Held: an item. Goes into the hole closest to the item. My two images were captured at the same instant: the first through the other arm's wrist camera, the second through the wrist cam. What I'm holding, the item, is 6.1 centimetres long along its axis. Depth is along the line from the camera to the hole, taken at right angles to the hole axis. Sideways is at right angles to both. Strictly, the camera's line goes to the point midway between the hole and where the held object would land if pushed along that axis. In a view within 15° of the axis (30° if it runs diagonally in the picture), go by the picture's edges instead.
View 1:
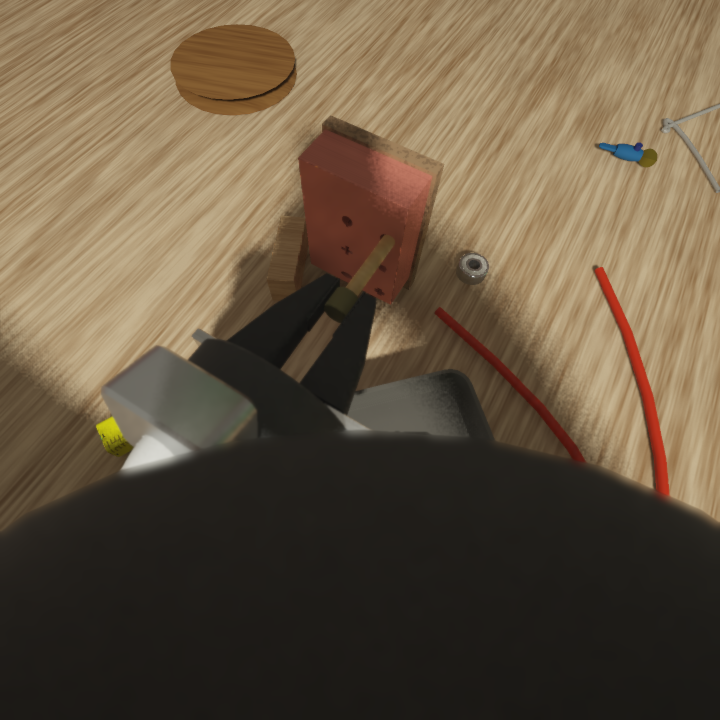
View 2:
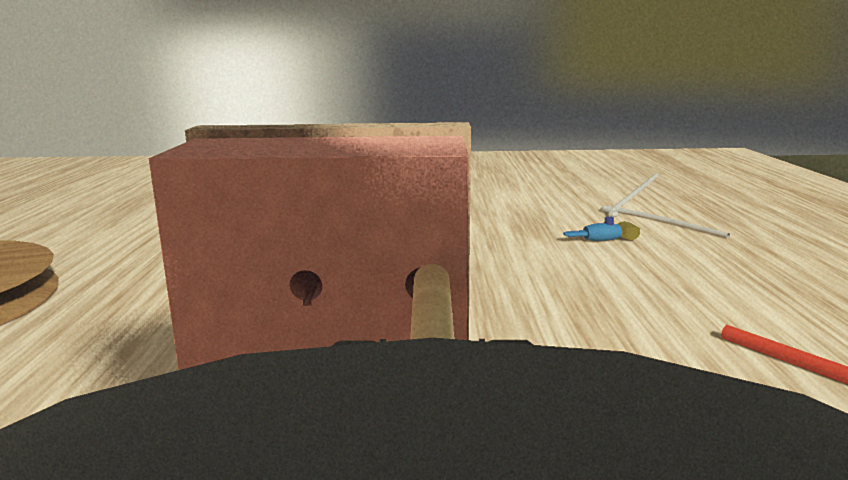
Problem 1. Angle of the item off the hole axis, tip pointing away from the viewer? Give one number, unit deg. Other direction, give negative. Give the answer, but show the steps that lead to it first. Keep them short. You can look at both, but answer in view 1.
If it were straight, the item would be seen about 53° from end-on
It's seen about 53° from end-on
Its back end leans 53 - 53 = 0°
Final answer: 0
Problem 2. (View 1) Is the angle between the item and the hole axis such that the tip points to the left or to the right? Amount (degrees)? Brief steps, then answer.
Tip at (389, 240)
50 mm back along its center line: (345, 300)
If it were straight, that would be at (345, 300)
The difference has a component of 0.0 px to the left
At about 1.82 px/mm, that's 0.0 / 1.82 = 0.0 mm
Its back end leans asin(0.0 / 50) = 0° that way
Final answer: 0°
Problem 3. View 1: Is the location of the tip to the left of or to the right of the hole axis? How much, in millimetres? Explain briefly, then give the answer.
Tip at (389, 240), hole at (386, 240)
Gap along the axis ≈ 0.2 mm
Pushed straight in, it lands at (389, 240)
Its miss has a component of 2.4 px to the right
Scale that way ≈ 1.68 px/mm
Offset = 2.4 / 1.68 = 1.4 mm
Final answer: right, 1.4 mm
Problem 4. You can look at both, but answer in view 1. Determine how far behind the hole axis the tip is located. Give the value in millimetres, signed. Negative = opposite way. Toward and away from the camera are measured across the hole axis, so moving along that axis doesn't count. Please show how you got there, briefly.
View 1: tip at (389, 240), hole at (386, 240)
View 2: tip at (431, 280), hole at (423, 284)
Let g be the gap along the axis, d the offset away from view 1's camera, and s the offset to the right in view 1
s ≈ 1.4 mm
In view 1 it looks -0.9 mm out along the axis: 0.8 g + 0.6 d = -0.9
In view 2 it looks -1.0 mm out along the axis: 0.37 g + 0.89 d + 0.27 s = -1.0
Solving: g = 0.1 mm, d = -1.6 mm
Final answer: -1.6
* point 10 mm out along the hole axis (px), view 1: (378, 251)
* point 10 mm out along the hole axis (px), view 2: (423, 301)
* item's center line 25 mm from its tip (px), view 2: (432, 327)
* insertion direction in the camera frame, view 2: [0.01, -0.29, 0.96]
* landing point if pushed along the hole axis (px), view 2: (431, 280)
